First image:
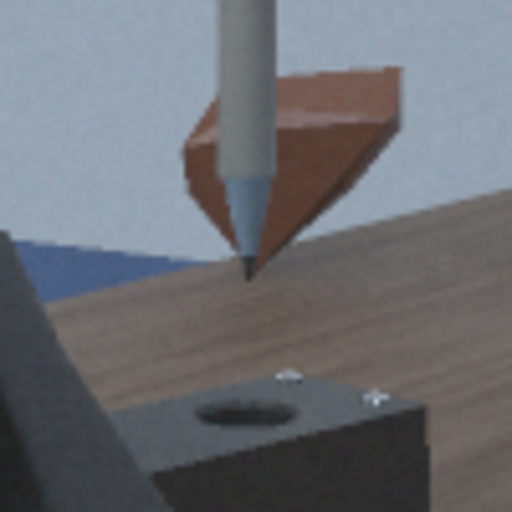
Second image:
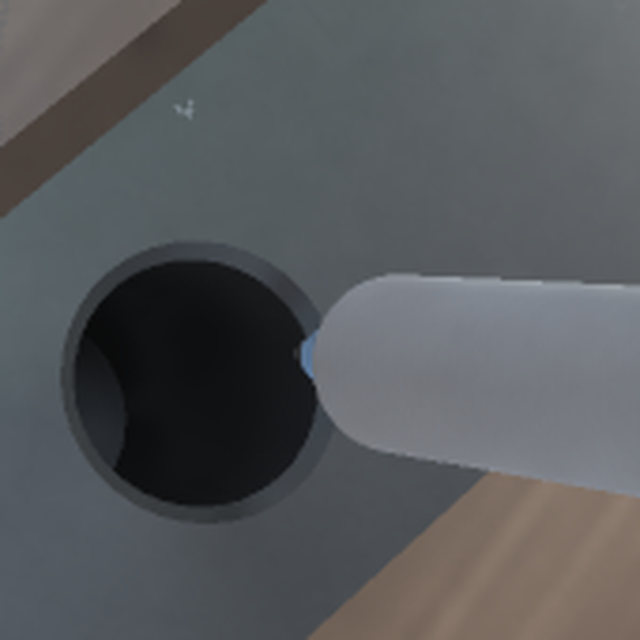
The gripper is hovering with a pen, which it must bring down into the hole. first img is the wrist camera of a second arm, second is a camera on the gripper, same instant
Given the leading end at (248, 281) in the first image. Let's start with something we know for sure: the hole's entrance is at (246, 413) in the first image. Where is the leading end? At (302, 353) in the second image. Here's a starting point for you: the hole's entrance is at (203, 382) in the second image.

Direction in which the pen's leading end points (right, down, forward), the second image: [-0.49, -0.13, 0.86]
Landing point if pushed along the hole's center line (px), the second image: (186, 375)
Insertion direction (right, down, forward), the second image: [-0.51, -0.03, 0.86]
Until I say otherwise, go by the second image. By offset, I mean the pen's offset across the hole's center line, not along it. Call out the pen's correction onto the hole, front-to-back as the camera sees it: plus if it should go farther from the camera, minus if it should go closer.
+0.9 mm
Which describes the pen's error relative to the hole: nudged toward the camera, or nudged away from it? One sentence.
It's nudged toward the camera.
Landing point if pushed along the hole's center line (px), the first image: (253, 414)
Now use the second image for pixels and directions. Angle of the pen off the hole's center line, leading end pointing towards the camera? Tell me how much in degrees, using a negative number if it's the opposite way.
-3
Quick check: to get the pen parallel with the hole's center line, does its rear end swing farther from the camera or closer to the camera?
Farther
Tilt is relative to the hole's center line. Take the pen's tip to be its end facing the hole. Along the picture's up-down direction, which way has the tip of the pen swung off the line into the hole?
Upward
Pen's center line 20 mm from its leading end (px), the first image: (247, 151)
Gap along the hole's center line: 20.9 mm
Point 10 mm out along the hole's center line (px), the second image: (256, 372)
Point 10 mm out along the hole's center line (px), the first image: (244, 350)
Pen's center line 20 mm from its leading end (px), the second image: (424, 367)
